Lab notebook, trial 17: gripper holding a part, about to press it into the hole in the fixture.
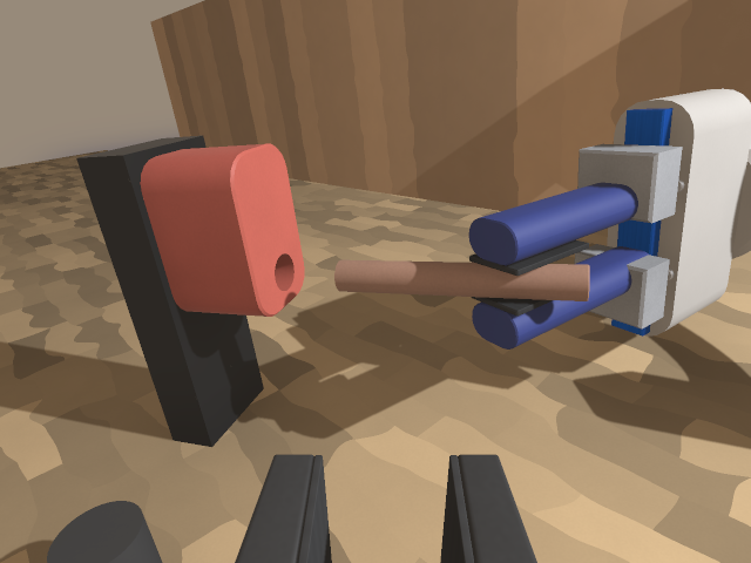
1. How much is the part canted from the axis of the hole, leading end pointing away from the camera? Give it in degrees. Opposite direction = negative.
0

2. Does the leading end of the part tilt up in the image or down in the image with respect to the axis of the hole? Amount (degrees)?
0°

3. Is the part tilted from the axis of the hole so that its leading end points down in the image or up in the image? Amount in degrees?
0°
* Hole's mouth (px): (284, 272)
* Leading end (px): (341, 275)
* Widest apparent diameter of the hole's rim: 38 px
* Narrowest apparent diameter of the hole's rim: 19 px
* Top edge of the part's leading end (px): (341, 259)
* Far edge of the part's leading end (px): (347, 275)
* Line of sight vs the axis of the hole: 59°
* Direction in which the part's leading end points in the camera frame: [-0.94, -0.03, 0.33]
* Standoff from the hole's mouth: 23.1 mm
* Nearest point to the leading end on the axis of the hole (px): (342, 274)
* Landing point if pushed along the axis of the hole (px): (283, 273)
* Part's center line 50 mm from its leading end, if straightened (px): (485, 280)
